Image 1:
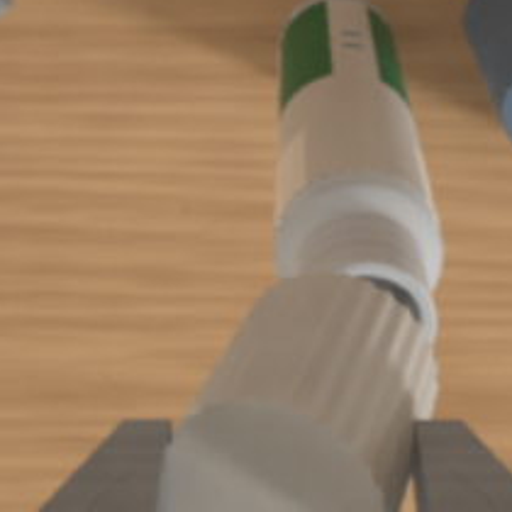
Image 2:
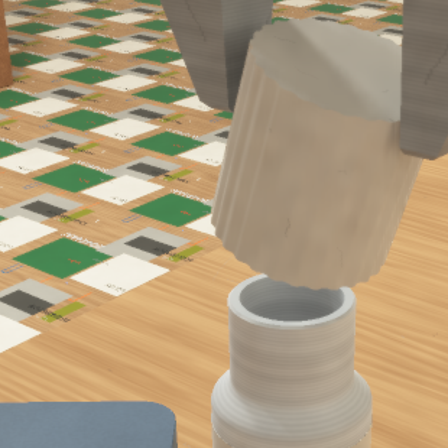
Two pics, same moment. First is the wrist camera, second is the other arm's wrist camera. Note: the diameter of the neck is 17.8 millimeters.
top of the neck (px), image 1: (365, 326)
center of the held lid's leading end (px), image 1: (338, 362)
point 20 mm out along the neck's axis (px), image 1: (377, 437)
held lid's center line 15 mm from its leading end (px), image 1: (298, 447)
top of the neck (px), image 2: (292, 296)
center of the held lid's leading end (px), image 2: (299, 231)
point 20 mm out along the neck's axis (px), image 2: (292, 158)
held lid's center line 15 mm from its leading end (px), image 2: (329, 131)
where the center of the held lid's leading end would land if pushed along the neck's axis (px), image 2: (299, 314)
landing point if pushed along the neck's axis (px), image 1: (334, 301)
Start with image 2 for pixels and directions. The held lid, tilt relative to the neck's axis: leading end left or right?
left
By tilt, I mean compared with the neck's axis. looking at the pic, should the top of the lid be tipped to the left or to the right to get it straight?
left
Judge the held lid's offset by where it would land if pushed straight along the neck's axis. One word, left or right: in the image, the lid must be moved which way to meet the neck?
left
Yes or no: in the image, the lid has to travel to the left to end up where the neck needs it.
Yes
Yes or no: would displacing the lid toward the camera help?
No
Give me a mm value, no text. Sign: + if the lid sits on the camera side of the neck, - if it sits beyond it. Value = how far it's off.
5.3
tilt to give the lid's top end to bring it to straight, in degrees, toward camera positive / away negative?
-12°
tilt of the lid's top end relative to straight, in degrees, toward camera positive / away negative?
+12°
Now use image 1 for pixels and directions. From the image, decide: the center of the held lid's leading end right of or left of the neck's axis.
left
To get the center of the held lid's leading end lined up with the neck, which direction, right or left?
right
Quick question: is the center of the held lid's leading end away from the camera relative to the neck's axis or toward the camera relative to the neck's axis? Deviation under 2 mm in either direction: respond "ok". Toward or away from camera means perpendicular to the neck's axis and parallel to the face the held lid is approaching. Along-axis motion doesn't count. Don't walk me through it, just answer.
toward
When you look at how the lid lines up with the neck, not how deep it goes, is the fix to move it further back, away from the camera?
Yes
